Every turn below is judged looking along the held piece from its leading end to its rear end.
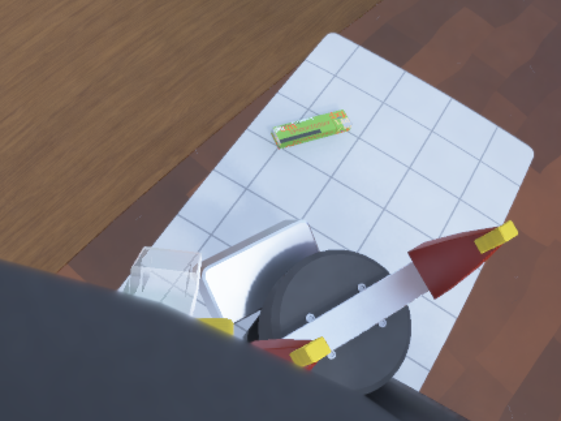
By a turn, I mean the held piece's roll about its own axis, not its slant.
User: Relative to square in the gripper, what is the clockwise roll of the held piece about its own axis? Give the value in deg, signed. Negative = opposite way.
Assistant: -5.9

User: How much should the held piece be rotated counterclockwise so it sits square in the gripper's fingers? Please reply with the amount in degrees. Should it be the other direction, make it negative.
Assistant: -5.9
